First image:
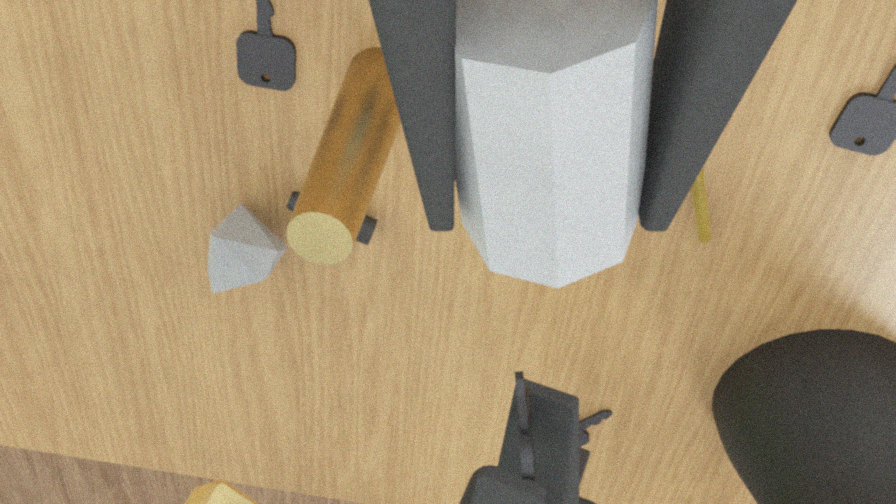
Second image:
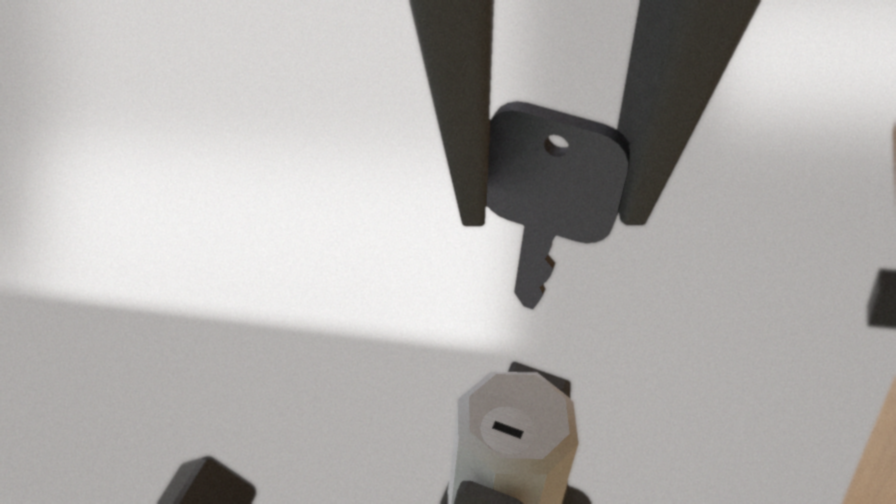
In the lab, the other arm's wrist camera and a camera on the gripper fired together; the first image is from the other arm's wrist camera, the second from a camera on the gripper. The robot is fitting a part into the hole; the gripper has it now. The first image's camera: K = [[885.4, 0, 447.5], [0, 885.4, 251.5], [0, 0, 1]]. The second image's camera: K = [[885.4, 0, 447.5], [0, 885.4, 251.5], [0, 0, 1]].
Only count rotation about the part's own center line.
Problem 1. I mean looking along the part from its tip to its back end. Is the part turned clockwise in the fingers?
no
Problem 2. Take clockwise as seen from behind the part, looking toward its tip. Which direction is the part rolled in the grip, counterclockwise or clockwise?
clockwise
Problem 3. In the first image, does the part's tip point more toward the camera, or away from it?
toward
